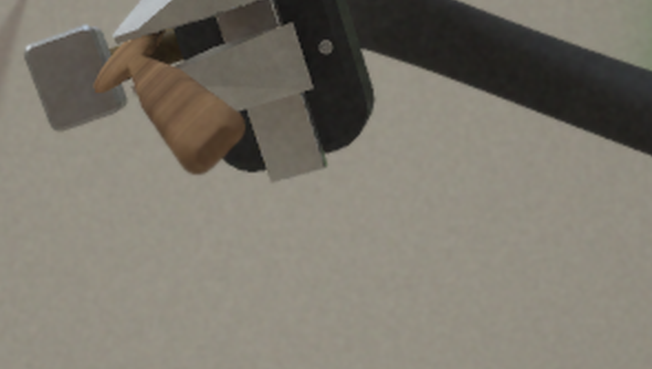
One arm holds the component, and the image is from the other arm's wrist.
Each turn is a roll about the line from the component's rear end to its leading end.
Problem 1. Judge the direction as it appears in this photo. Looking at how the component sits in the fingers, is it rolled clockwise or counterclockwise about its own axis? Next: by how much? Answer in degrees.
27° counterclockwise
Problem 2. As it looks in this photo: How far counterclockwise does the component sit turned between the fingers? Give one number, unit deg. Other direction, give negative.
27
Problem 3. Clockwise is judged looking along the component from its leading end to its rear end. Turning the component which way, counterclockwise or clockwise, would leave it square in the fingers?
Clockwise
